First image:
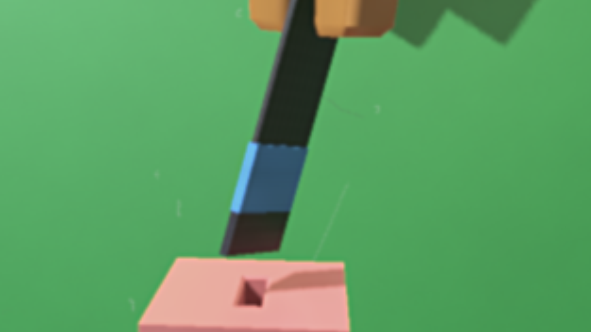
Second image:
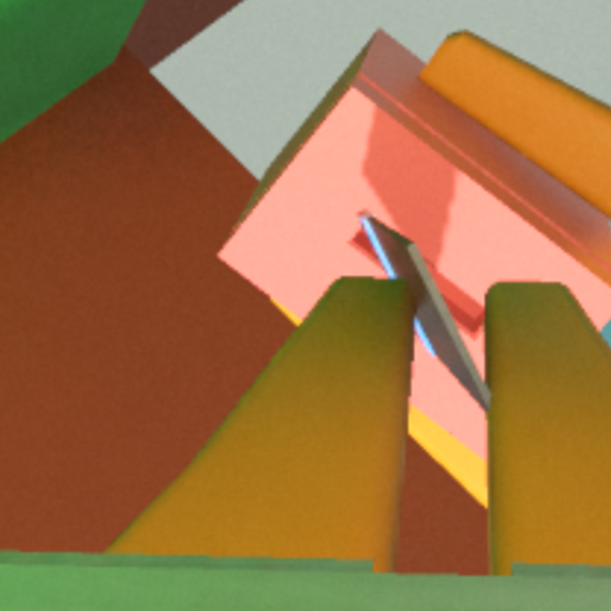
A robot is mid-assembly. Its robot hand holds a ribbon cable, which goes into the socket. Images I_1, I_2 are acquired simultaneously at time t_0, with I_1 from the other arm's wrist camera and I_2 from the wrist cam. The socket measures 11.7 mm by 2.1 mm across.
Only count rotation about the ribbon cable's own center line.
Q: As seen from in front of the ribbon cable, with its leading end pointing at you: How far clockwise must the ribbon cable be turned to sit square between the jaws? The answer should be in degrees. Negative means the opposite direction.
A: -28.8
